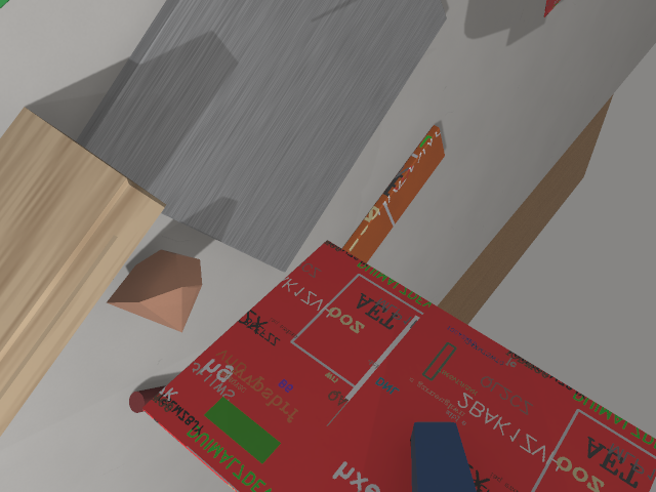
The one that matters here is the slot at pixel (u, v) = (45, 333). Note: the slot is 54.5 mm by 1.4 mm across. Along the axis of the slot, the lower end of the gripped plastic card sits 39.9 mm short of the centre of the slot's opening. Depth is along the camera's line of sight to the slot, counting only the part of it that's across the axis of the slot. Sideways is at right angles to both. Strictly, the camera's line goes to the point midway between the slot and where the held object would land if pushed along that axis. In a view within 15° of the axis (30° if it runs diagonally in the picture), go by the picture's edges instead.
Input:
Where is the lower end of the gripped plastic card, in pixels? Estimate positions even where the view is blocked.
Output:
(245, 314)
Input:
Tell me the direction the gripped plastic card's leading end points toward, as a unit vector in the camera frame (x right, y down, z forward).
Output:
[-0.78, -0.48, 0.39]
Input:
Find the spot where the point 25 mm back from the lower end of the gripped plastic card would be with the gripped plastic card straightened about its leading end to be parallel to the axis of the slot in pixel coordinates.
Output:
(338, 385)
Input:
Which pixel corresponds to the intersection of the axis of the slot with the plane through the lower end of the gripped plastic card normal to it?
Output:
(155, 441)
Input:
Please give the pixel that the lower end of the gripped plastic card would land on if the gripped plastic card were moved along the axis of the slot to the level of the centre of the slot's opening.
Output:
(126, 224)
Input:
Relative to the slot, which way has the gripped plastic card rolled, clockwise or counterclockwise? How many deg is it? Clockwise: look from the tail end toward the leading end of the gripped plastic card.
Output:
31 degrees clockwise
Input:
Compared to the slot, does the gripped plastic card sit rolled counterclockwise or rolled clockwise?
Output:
clockwise
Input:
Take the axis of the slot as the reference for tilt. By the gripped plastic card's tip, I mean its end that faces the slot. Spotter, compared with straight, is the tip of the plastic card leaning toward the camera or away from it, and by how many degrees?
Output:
Toward the camera, 3°
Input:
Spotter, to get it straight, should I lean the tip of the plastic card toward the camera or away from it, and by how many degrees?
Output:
Away from the camera, 3°
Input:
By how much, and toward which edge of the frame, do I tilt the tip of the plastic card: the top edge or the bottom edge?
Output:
2° toward the top edge
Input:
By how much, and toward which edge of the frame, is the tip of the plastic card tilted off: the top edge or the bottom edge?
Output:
2° toward the bottom edge
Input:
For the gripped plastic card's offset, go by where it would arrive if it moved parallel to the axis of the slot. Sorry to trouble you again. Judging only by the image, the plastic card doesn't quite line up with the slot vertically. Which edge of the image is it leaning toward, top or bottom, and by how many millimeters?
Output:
Top, 30 mm
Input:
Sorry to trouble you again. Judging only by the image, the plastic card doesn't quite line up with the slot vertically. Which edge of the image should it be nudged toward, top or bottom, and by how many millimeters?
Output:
Bottom, 30 mm
